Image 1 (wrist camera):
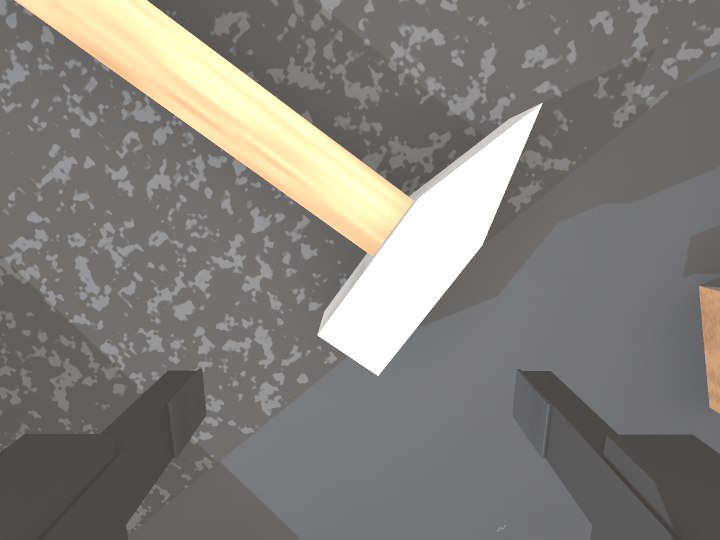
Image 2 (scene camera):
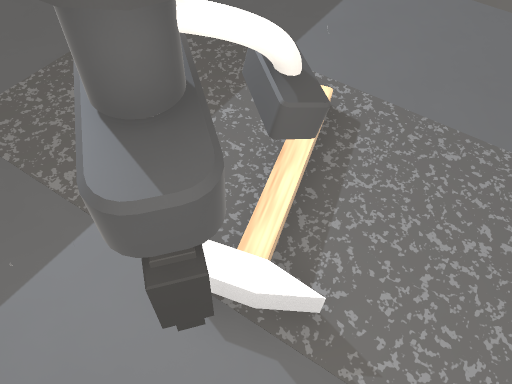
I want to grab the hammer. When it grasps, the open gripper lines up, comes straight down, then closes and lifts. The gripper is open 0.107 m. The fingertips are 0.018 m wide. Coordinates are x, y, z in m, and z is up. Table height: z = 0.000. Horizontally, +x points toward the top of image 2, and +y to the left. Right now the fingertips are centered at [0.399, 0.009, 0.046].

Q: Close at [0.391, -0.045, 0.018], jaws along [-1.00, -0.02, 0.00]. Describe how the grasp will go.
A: A finger hits the hammer on the way in.
